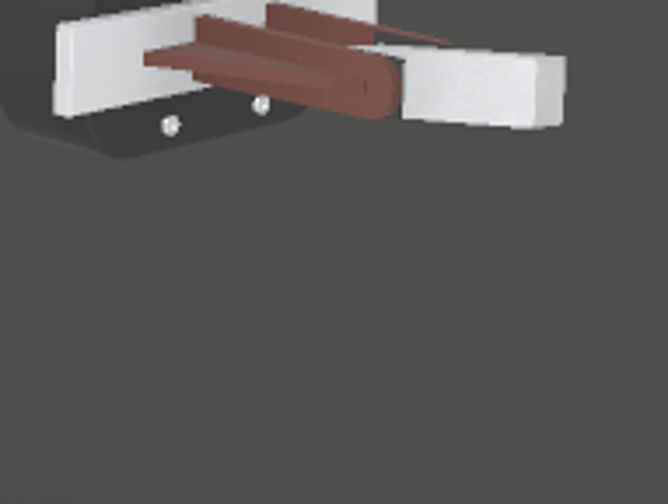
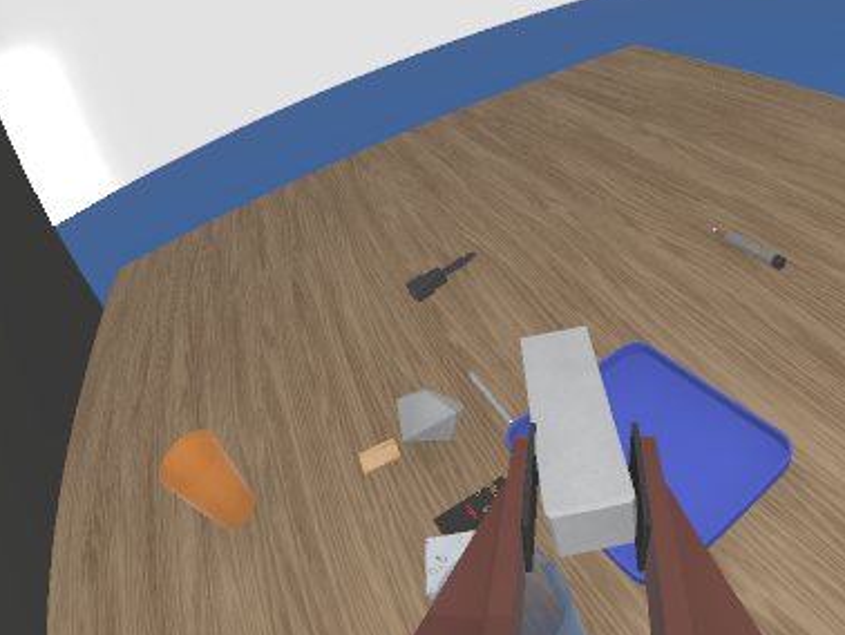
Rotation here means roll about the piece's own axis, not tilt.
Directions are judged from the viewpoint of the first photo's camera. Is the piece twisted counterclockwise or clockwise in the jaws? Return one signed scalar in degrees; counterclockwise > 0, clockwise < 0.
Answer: -7
